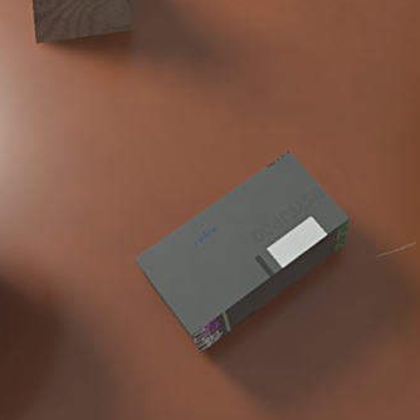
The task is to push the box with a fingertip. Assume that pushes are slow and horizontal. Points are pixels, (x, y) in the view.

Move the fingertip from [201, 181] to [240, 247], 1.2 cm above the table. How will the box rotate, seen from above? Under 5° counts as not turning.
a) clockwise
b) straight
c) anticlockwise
b
